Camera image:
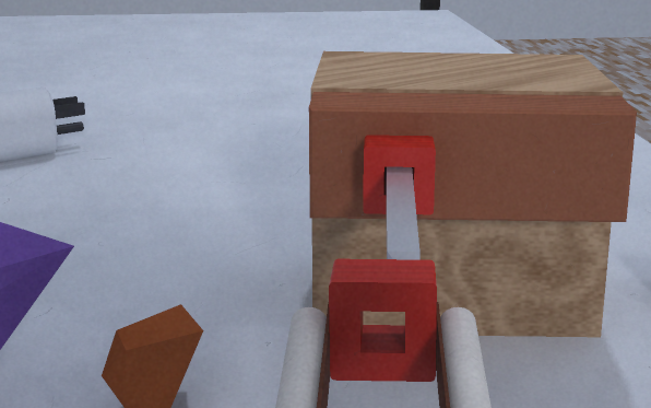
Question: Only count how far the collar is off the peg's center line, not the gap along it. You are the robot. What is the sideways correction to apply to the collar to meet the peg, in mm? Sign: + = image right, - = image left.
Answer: +3.8 mm
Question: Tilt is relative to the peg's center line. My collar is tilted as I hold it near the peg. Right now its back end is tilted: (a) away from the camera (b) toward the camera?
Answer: b
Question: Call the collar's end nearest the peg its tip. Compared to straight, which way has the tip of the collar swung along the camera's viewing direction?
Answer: Away from the camera
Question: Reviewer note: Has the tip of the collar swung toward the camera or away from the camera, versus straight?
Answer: The tip has swung 3.2° away from the camera.
